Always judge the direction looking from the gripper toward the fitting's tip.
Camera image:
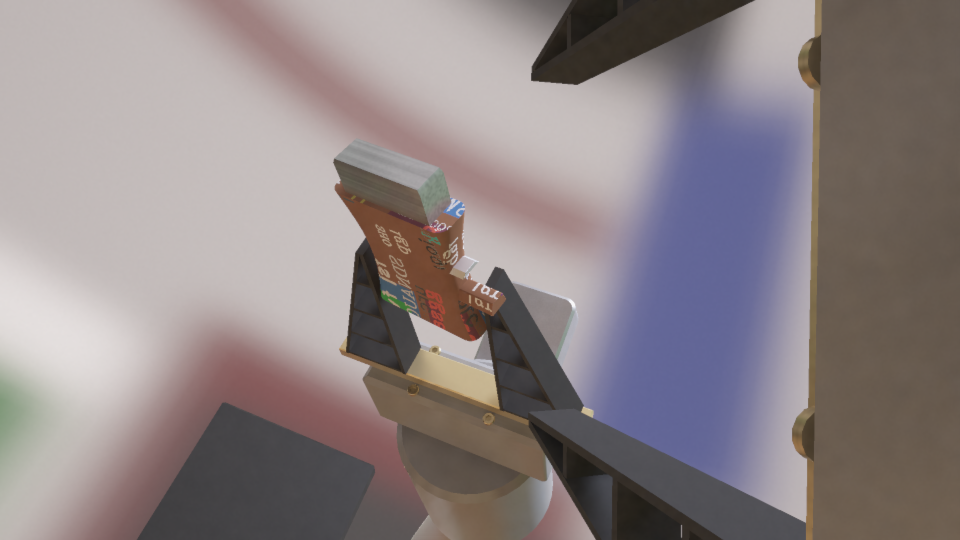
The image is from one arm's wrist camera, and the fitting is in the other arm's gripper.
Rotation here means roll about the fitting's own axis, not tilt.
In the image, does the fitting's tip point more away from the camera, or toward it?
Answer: Toward
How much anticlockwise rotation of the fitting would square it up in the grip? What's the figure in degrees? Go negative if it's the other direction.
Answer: -10
